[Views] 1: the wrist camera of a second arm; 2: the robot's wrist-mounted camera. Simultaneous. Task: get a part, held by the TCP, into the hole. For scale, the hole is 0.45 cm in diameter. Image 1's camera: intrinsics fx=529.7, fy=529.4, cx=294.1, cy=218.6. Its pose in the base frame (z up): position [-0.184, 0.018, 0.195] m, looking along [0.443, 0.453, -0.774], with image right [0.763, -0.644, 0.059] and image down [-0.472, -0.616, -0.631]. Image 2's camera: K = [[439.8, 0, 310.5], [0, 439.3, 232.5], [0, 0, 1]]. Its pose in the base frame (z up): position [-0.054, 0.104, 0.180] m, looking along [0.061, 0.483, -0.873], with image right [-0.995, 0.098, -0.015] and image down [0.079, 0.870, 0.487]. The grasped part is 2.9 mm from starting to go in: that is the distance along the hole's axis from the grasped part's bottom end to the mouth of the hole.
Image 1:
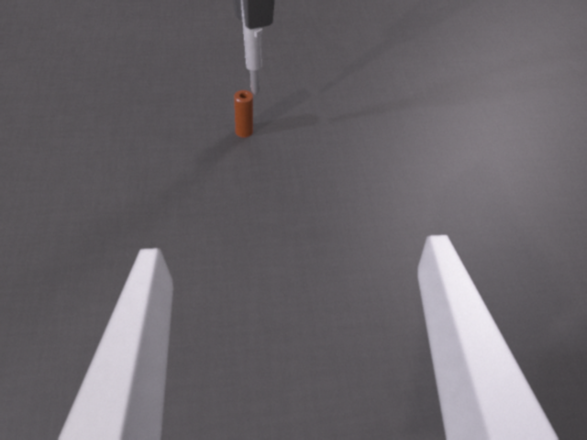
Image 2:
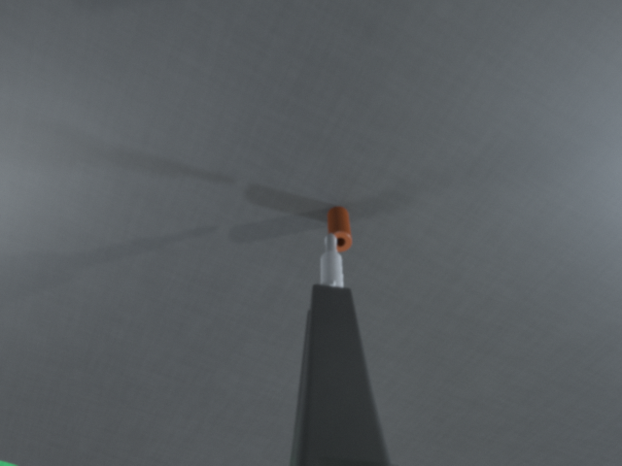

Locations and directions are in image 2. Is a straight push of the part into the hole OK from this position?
No. Tilt the part's tail end 6.4° toward the viewer, pivoting on its tip. Shift the part 3.6 mm to the right and 5.4 mm away from the viewer. Then guide it straight in.
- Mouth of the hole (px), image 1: (243, 95)
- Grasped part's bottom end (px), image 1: (255, 93)
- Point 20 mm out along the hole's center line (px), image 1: (243, 61)
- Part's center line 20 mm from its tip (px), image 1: (253, 57)
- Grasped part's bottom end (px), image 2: (330, 235)
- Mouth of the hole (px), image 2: (340, 242)
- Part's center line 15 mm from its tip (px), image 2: (331, 258)
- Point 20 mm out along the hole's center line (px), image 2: (342, 269)
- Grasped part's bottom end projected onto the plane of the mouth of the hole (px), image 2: (330, 231)
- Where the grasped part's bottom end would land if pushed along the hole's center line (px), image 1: (255, 98)
